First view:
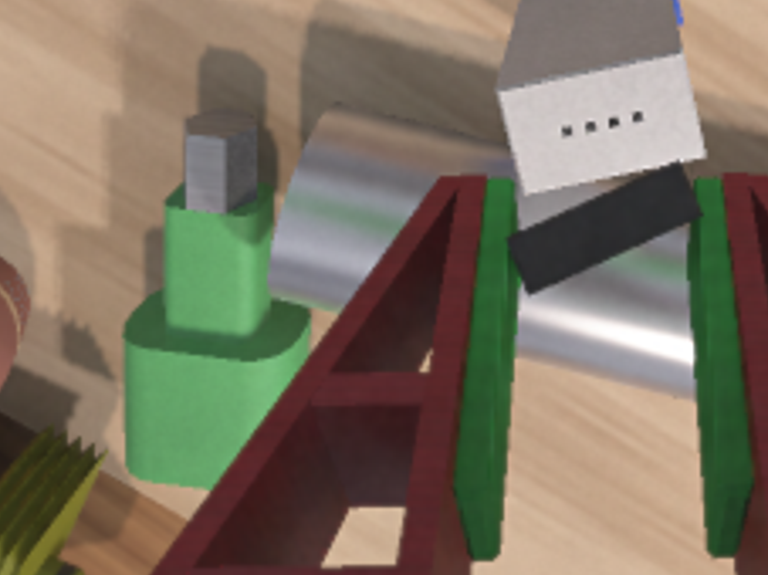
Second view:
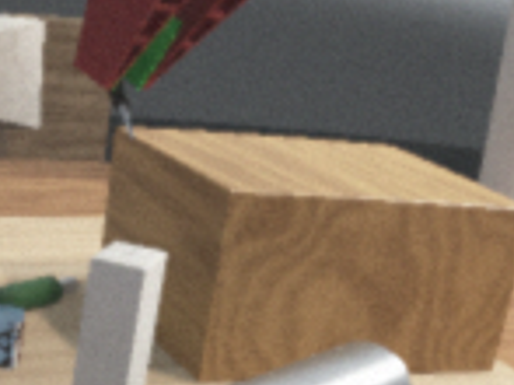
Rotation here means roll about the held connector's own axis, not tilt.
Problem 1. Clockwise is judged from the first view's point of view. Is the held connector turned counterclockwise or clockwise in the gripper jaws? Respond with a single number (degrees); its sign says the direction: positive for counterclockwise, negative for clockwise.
23
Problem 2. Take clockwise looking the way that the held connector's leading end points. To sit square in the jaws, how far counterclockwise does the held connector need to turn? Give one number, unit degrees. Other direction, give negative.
-23
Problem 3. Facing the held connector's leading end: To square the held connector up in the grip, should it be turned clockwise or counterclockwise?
Counterclockwise
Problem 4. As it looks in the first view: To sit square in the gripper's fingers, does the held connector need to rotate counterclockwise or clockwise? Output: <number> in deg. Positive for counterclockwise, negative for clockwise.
-23
